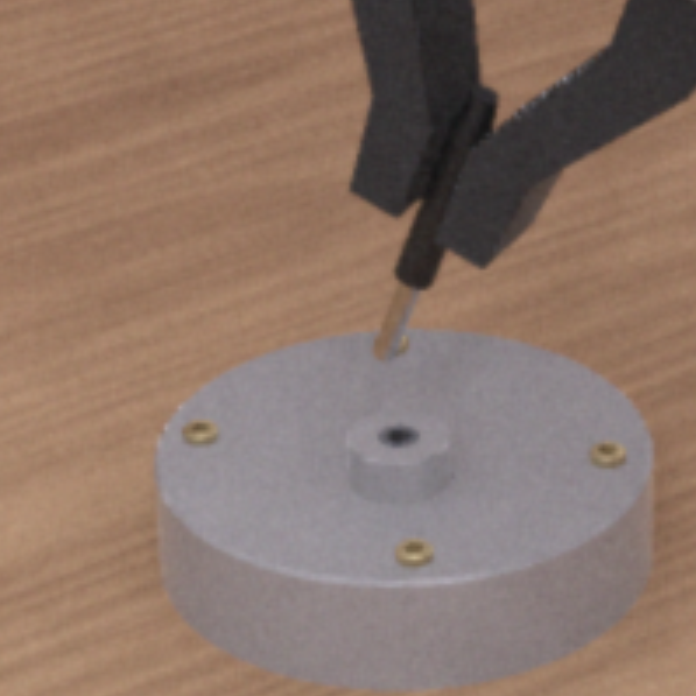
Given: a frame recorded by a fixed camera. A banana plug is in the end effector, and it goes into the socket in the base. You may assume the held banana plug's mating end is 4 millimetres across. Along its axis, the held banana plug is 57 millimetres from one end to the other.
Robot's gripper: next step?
Swing the banana plug's back end 19 degrees left and 9 degrees away from the camera, pivoting on its tip. Move the banana plug 2 mm right and 5 mm away from the camera. Then push it straight in.
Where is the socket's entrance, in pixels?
(398, 436)
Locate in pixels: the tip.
(381, 356)
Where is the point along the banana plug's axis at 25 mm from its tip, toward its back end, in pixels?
(426, 244)
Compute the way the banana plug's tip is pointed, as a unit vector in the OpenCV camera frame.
[-0.27, 0.76, 0.60]
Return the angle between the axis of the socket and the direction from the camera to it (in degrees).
59
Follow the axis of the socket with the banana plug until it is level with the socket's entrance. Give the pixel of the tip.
(385, 450)
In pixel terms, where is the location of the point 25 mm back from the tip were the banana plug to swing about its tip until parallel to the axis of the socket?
(377, 226)
